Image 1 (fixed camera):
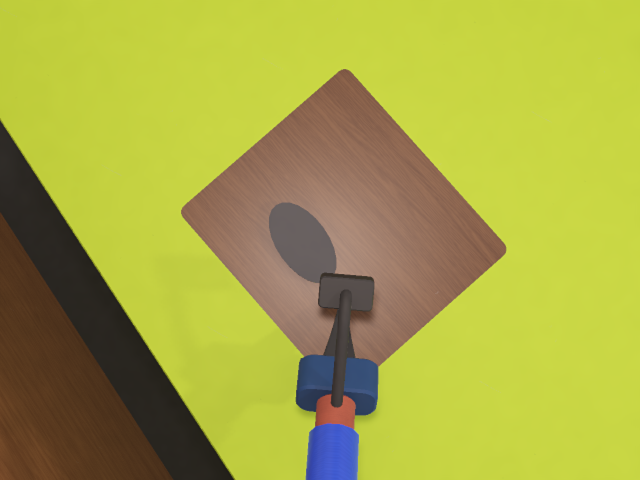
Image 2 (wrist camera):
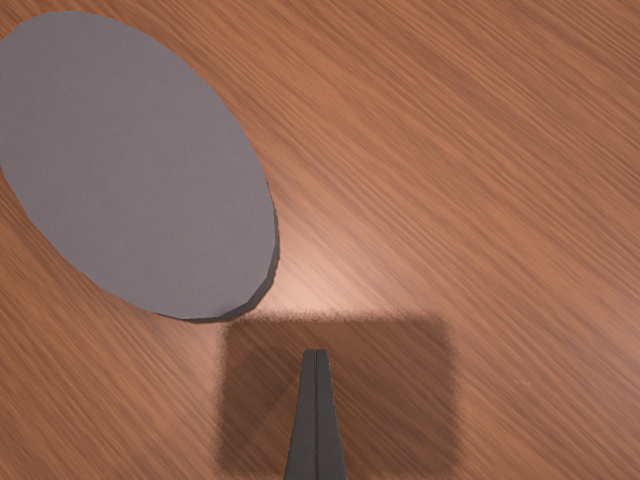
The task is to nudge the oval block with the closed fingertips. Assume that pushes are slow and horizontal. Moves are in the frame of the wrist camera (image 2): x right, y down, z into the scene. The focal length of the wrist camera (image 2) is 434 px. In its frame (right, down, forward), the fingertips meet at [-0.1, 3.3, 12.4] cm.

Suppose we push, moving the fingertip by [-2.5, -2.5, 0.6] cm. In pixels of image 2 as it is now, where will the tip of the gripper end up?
[232, 266]

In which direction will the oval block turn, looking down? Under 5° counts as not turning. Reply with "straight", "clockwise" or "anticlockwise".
straight
